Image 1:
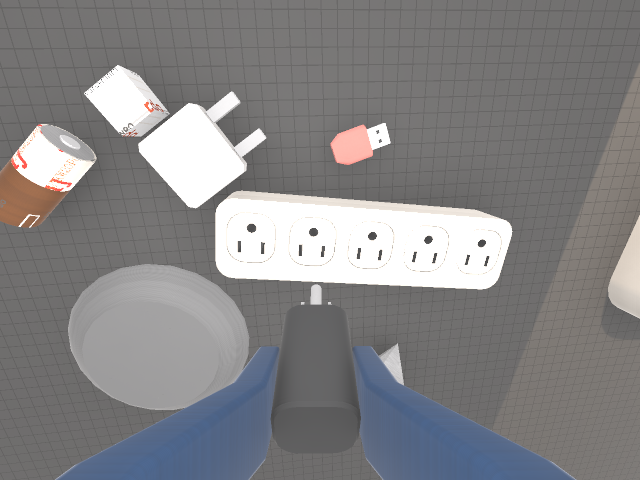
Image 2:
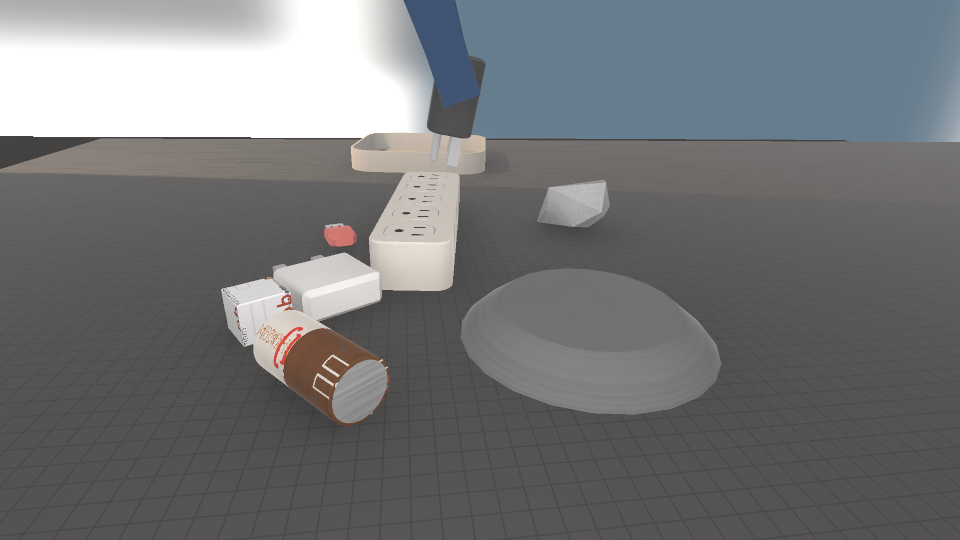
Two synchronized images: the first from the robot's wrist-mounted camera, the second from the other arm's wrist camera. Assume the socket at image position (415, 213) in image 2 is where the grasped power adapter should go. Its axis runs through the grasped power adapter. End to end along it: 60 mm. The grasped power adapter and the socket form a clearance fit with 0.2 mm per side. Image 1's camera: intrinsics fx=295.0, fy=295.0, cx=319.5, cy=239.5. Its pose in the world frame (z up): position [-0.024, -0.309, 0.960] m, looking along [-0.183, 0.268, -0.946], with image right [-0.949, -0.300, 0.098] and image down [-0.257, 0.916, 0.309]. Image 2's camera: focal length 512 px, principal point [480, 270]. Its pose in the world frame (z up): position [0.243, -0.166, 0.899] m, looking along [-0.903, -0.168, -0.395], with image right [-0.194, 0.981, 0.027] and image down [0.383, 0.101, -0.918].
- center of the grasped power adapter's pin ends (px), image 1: [316, 298]
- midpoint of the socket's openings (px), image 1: [312, 242]
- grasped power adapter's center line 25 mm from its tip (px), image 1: [316, 338]
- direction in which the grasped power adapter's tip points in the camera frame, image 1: [-0.01, -0.48, 0.88]
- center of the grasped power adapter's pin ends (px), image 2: [442, 161]
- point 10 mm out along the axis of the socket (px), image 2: [415, 197]
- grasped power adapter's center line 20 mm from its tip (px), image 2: [448, 128]
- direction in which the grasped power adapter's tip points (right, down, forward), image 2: [-0.21, 0.87, 0.45]
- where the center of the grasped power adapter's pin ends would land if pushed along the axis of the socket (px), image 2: [442, 213]
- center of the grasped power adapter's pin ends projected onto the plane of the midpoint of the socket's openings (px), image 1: [311, 270]
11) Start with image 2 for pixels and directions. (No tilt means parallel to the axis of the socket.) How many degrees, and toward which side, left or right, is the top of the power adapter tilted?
10 degrees, right
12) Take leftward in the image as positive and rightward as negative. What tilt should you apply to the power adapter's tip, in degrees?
-10°
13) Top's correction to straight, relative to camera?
5° away from the camera.
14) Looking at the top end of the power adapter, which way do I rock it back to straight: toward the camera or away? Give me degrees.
Away from the camera, 5°
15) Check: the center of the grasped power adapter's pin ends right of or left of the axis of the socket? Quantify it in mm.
16.9 mm right
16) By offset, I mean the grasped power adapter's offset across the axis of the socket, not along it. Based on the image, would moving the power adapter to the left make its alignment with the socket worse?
No
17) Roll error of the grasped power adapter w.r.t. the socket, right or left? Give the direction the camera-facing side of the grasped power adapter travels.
right
